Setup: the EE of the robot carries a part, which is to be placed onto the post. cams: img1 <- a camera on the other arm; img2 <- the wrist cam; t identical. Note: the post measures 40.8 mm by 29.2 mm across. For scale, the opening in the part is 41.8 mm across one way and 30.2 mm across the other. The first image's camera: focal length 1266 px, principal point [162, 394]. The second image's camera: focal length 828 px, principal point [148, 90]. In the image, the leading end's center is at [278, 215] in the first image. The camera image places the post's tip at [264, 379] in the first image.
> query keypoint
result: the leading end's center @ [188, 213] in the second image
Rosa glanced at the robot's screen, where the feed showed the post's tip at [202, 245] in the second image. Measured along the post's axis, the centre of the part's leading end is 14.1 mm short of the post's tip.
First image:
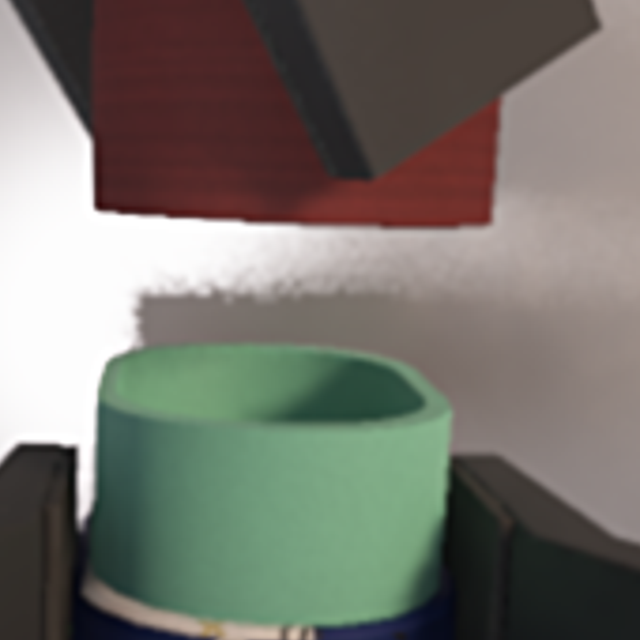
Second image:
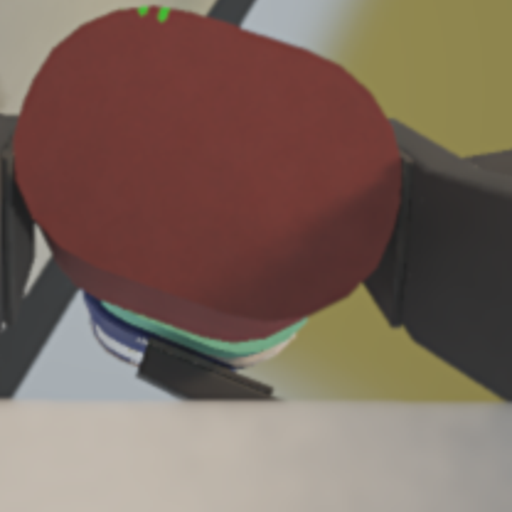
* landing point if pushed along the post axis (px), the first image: [271, 371]
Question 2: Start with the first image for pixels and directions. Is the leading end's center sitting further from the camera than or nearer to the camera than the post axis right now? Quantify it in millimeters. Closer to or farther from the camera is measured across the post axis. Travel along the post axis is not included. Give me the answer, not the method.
4 mm further
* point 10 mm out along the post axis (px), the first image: [269, 265]
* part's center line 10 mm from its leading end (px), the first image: [283, 99]
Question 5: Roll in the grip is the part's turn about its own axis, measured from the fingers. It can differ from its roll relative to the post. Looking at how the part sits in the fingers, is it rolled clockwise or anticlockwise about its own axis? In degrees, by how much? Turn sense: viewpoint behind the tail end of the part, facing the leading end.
19.1° clockwise
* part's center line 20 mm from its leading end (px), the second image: [199, 179]
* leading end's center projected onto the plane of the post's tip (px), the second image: [181, 231]
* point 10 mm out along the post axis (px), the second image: [208, 234]
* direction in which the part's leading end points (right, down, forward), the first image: [-0.03, 0.98, 0.18]
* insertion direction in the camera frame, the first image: [-0.03, 0.98, 0.19]
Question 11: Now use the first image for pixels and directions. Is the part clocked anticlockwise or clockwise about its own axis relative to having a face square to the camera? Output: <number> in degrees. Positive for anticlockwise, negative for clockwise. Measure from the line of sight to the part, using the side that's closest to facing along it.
+6.7
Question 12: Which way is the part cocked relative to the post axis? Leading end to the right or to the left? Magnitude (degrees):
0.2° right
